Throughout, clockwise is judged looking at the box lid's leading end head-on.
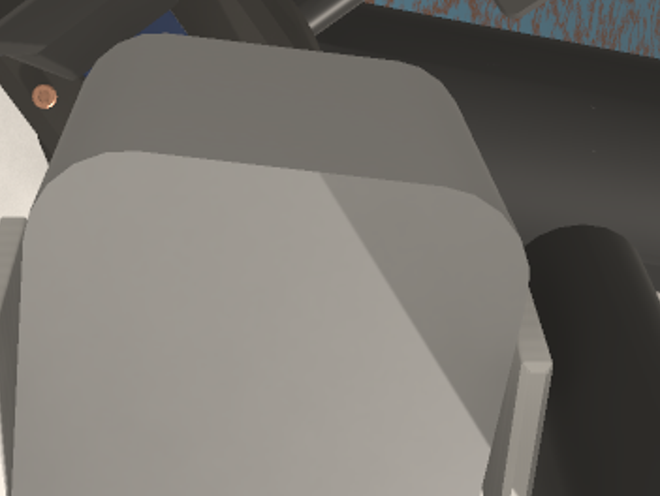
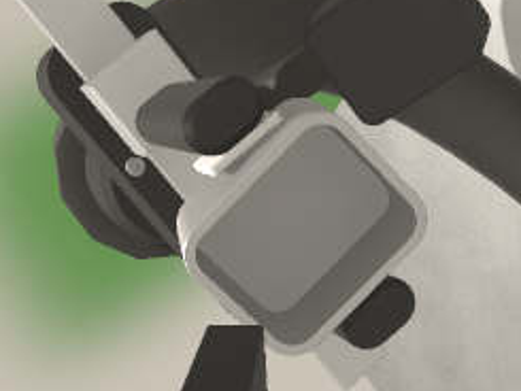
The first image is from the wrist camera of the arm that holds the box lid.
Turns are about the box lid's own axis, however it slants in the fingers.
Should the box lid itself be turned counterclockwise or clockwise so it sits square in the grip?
clockwise
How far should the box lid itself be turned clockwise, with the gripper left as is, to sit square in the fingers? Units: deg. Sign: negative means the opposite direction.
+7
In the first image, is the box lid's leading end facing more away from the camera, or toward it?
away
